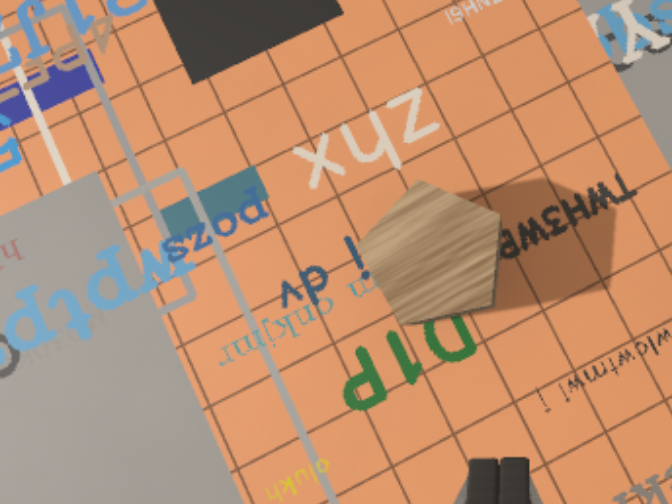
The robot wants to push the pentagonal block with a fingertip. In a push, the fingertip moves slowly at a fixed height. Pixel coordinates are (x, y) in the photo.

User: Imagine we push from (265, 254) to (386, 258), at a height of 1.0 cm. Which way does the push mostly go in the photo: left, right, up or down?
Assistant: right

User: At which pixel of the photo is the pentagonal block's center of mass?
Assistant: (439, 258)

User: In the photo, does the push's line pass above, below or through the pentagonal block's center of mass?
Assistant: Through it

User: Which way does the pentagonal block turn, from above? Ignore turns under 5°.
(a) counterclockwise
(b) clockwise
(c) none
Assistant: c
